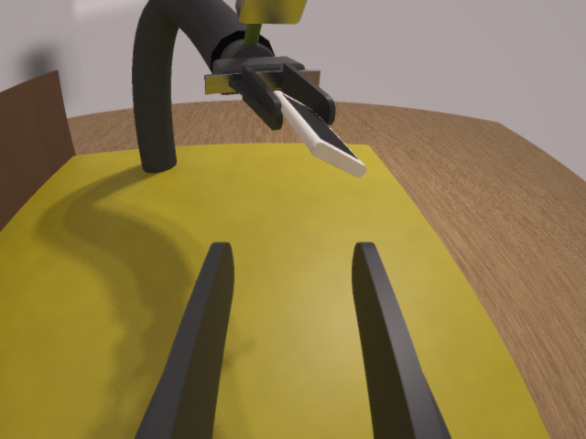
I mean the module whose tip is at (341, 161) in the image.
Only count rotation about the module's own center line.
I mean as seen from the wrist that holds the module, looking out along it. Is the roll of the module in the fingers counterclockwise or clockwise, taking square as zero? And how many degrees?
30 deg counterclockwise
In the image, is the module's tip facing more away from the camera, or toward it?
toward
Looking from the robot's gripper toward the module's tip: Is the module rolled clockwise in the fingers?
no
